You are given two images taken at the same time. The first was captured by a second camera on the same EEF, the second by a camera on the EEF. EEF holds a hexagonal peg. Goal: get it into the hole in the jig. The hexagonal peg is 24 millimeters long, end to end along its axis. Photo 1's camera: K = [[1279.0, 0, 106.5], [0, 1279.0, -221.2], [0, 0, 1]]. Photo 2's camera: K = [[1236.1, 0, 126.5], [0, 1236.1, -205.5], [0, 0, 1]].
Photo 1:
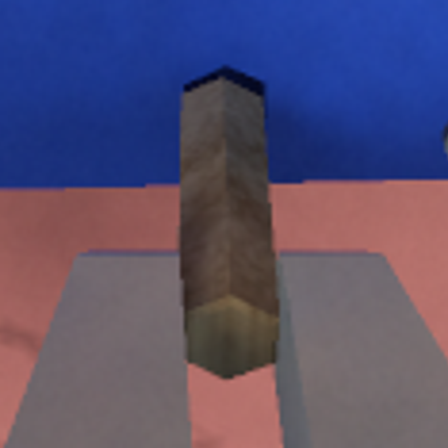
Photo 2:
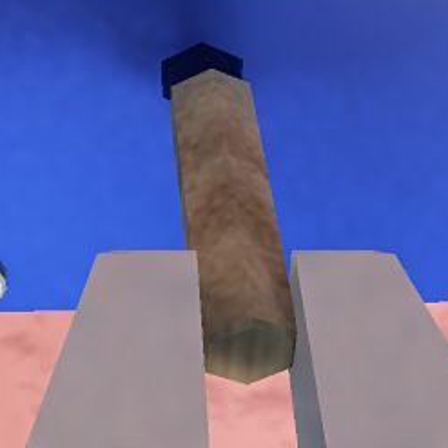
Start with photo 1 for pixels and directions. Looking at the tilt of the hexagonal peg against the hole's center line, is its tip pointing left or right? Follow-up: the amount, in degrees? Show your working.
Tip at [220, 112]
20 mm back along its center line: [226, 294]
If it were straight, that would be at [243, 311]
The difference has a component of 14.4 px left
At about 14.3 px/mm, that's 14.4 / 14.3 = 1.0 mm
Its back end leans asin(1.0 / 20) = 3° that way, so its tip points right
Answer: Right, 3°
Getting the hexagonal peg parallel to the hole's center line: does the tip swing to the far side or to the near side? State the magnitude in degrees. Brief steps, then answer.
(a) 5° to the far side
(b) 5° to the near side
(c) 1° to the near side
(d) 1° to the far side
If it were straight, the hexagonal peg would be seen about 43° from end-on
It's seen about 38° from end-on
Its back end leans 43 - 38 = 5° to the near side, so its tip points to the far side
Answer: b
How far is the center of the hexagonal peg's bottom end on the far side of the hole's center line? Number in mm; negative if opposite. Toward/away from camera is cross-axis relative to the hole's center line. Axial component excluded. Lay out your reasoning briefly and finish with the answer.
Photo 1: tip at [220, 112], hole at [225, 102]
Photo 2: tip at [209, 97], hole at [202, 78]
Let g be the gap along the axis, d the offset away from photo 1's camera, and s the offset to the right in photo 1
s ≈ -0.5 mm
In photo 1 it looks 0.8 mm out along the axis: 0.68 g + 0.74 d = 0.8
In photo 2 it looks 1.6 mm out along the axis: 0.66 g - 0.75 d + 0.03 s = 1.6
Solving: g = 1.8 mm, d = -0.6 mm
Answer: -0.6
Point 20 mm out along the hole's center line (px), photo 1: [247, 295]
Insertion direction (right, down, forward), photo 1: [0.00, -0.47, 0.88]
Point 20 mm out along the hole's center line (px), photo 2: [216, 263]
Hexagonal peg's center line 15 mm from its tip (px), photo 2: [232, 244]
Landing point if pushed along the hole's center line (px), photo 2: [208, 83]
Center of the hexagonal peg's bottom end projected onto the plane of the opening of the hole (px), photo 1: [219, 97]
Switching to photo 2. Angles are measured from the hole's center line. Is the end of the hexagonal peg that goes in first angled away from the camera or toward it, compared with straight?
toward
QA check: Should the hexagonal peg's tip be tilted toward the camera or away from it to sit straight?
The tip should be tilted 5° away from the camera.
